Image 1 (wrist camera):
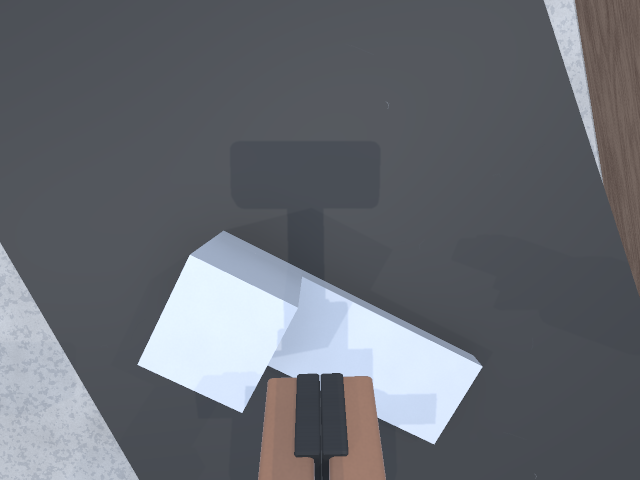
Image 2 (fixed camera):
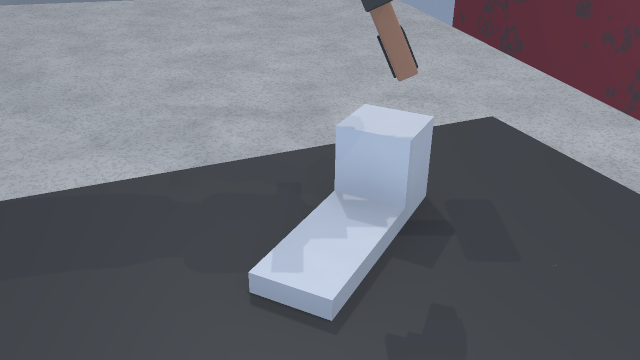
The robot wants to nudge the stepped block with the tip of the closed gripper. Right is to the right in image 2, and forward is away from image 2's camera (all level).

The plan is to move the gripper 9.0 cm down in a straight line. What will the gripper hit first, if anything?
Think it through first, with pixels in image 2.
Path of the gripper's tip: [404, 69] to [394, 205]
Height above the table: 11.0 cm to 2.0 cm
After 4.7 cm, a finger hits the stepped block at [391, 137].
Answer: The stepped block
